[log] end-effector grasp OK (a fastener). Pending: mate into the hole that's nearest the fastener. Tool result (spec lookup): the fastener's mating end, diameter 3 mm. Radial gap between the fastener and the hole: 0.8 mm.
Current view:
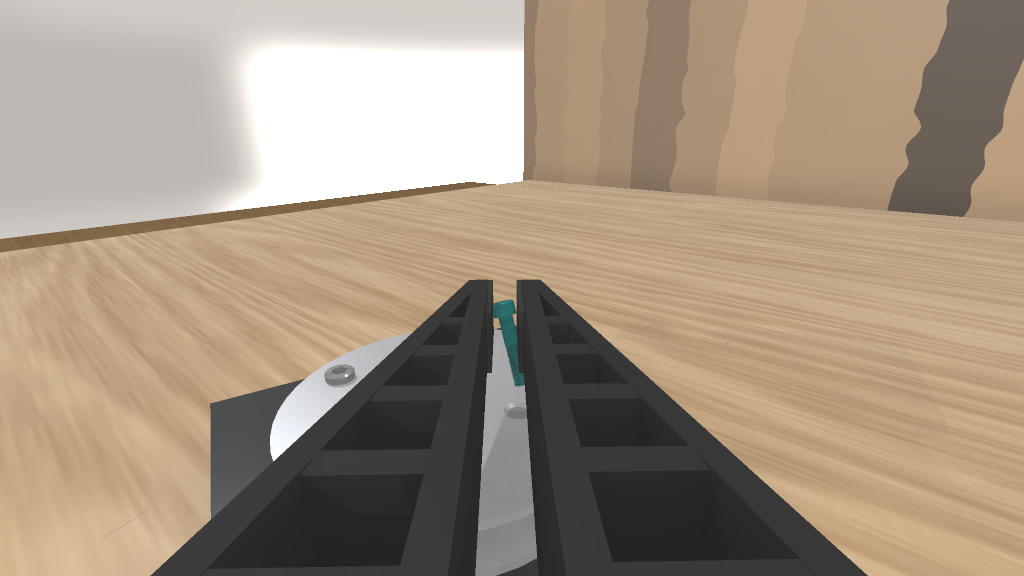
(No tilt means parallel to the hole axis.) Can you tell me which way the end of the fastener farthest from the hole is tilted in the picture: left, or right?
Left
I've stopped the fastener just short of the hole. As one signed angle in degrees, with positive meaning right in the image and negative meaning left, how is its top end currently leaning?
-14°
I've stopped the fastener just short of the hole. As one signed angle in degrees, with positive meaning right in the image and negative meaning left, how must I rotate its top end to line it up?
14°
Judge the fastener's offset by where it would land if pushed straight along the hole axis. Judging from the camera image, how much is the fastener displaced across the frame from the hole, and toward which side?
0.7 mm toward the right
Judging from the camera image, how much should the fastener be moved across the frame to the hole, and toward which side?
0.7 mm toward the left
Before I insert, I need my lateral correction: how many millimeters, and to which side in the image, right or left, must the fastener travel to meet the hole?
0.7 mm, left
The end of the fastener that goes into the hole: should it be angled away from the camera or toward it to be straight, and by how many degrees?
Away from the camera, 16°
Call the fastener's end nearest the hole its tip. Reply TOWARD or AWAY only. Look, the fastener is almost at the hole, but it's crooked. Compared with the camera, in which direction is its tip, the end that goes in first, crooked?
TOWARD
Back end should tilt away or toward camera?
toward
